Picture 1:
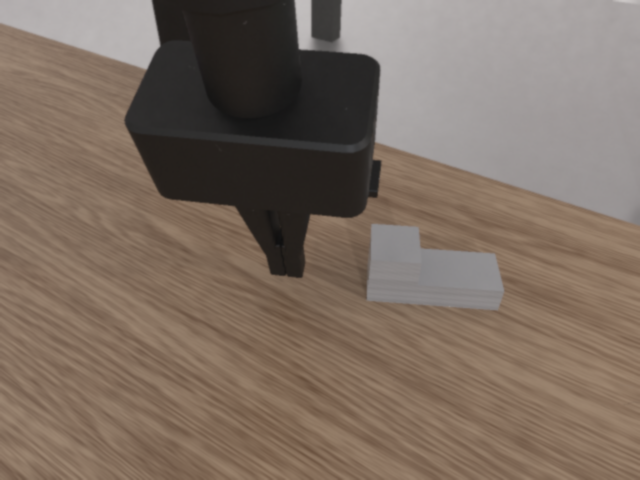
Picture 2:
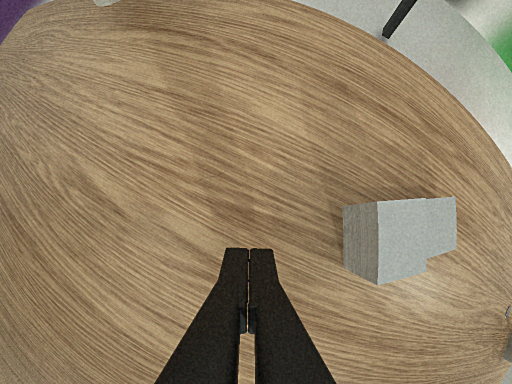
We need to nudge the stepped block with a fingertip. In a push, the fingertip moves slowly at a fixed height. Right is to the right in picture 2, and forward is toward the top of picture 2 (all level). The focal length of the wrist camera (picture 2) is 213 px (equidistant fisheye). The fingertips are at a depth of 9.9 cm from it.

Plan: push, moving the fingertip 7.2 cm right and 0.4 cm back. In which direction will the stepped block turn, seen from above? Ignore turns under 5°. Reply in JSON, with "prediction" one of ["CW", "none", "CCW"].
{"prediction": "CCW"}

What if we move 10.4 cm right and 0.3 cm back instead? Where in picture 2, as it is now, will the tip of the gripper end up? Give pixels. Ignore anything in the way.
(419, 250)

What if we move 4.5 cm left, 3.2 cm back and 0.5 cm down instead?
(169, 309)

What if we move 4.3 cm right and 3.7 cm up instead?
(371, 274)

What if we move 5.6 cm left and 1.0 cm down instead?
(150, 252)
